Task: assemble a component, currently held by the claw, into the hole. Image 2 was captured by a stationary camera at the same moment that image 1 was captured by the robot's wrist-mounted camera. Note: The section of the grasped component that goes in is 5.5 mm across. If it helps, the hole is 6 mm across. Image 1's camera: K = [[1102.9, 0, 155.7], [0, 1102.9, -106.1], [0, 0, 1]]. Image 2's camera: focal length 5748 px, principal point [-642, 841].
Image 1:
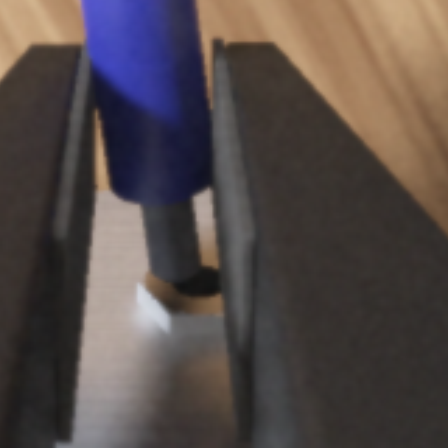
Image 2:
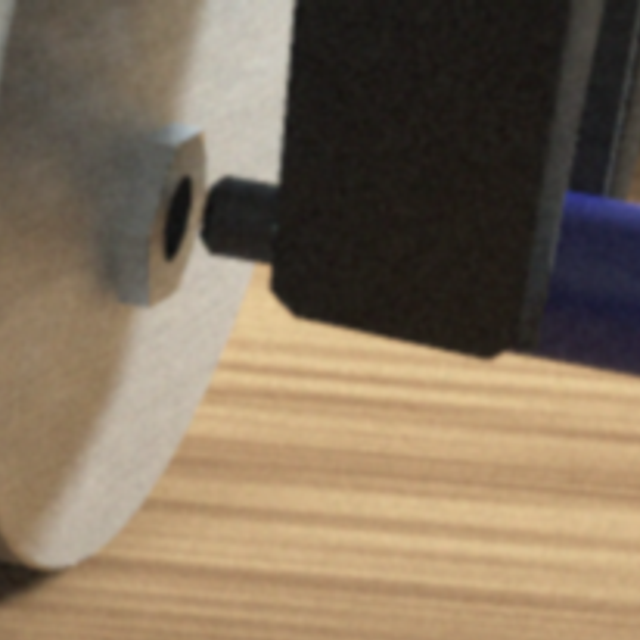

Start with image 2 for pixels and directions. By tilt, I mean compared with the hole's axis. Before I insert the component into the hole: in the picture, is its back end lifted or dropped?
Lifted

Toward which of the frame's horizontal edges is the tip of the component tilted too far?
Toward the bottom edge

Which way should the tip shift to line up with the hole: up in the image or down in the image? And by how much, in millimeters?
Down, 1 mm

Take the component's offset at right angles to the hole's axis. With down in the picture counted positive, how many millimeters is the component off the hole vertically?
-1 mm

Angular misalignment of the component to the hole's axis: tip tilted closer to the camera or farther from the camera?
Closer

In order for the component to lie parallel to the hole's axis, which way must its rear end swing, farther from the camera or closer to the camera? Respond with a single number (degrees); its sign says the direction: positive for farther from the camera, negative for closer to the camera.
-7

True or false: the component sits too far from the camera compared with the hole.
True

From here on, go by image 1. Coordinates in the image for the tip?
[176, 272]

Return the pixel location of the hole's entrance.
[199, 281]

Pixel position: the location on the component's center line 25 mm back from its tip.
[145, 47]

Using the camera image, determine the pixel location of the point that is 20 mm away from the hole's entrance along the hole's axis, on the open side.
[201, 104]

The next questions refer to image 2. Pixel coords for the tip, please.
[206, 212]

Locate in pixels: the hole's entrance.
[177, 218]

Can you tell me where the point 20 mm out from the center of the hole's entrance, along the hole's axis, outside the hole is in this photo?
[464, 279]

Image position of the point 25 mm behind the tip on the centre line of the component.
[574, 279]

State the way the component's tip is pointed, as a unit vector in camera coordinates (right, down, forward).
[-0.94, -0.21, 0.26]

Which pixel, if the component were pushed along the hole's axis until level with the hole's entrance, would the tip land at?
[188, 209]

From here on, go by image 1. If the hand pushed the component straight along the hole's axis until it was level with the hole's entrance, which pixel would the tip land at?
[176, 282]

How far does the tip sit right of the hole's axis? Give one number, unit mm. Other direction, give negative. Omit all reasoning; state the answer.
-2

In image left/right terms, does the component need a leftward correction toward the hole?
No
